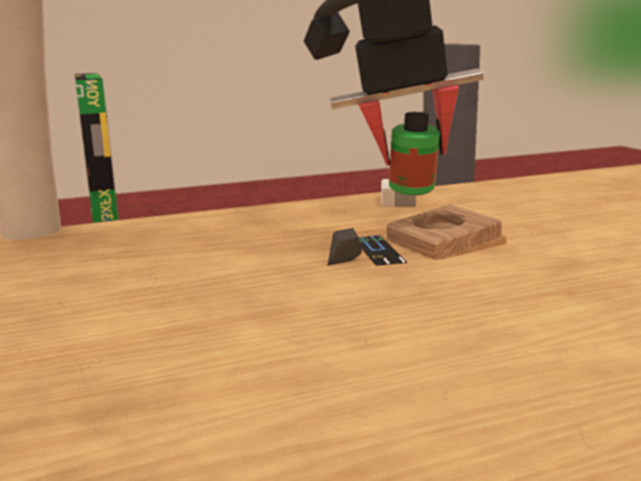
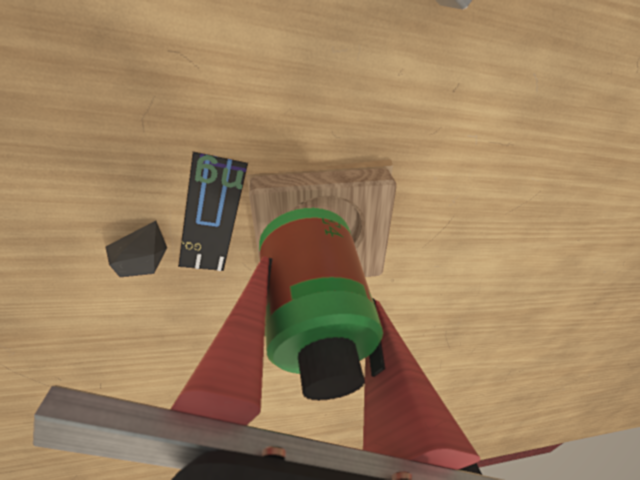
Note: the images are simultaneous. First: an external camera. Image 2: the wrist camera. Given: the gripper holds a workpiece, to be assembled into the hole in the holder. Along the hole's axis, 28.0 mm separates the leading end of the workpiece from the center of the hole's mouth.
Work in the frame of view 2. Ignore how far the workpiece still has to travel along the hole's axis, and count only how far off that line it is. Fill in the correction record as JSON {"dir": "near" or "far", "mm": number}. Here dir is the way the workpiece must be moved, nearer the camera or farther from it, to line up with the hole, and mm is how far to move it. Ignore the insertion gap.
{"dir": "far", "mm": 20.5}

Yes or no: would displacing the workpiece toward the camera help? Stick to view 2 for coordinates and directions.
No

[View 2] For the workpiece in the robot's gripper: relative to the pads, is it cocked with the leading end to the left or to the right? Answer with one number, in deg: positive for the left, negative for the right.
11.6

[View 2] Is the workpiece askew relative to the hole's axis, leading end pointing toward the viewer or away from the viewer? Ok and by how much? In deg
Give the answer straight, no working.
Toward, 8.2°

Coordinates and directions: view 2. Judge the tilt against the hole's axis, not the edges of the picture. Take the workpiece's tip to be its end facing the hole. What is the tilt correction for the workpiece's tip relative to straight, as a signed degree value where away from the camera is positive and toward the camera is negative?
+8.2°

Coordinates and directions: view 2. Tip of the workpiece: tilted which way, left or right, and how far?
1.8° to the left

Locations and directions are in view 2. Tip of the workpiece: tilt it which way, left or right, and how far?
1.8° to the right
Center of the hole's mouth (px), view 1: (438, 220)
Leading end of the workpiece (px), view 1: (411, 187)
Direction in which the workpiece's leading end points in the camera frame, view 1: [-0.02, 0.91, 0.42]
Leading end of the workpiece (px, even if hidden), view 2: (304, 239)
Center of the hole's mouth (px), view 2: (324, 232)
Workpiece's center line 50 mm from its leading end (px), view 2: (326, 347)
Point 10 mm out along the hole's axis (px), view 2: (326, 244)
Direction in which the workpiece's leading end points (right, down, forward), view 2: [-0.17, -0.72, 0.67]
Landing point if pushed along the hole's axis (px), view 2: (299, 203)
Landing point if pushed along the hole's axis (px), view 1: (413, 218)

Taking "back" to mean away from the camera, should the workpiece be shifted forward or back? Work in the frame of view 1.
forward

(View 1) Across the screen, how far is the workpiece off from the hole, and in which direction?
21.5 mm to the left

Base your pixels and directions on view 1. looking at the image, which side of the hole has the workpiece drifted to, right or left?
left
